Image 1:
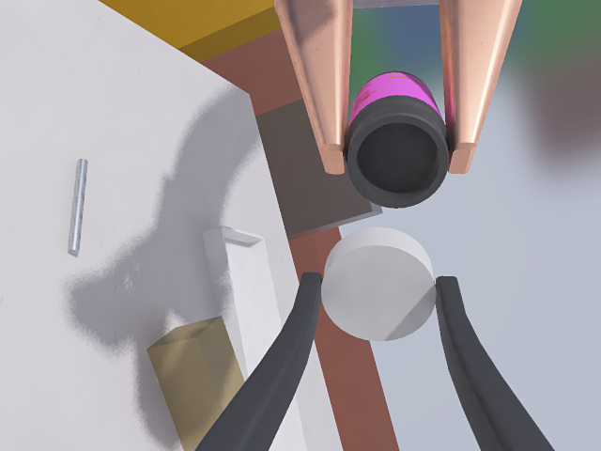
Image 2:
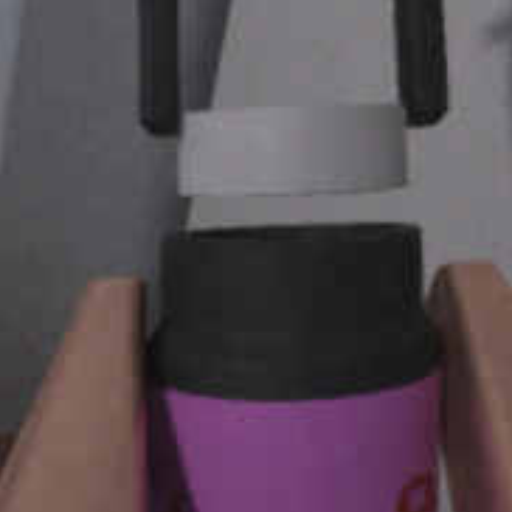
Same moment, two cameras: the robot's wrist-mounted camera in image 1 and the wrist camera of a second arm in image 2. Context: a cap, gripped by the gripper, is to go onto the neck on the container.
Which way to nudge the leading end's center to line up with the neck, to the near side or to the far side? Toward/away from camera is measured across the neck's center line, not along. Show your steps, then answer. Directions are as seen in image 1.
Image 1: leading end at (377, 274), neck at (397, 163)
Image 2: leading end at (293, 192), neck at (291, 231)
Let g be the gap along the axis, d the offset away from image 1's camera, and s the offset to the right in image 1
s ≈ -6.1 mm
In image 1 it looks 32.0 mm out along the axis: 0.32 g + 0.94 d + 0.06 s = 32.0
In image 2 it looks 5.5 mm out along the axis: 1.0 g + 0.06 d - 0.01 s = 5.5
Solving: g = 3.4 mm, d = 33.3 mm
=> near side
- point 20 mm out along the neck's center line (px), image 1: (399, 190)
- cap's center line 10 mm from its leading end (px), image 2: (292, 121)
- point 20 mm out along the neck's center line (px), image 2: (287, 48)
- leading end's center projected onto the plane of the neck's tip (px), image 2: (294, 216)
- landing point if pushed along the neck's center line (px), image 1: (377, 268)
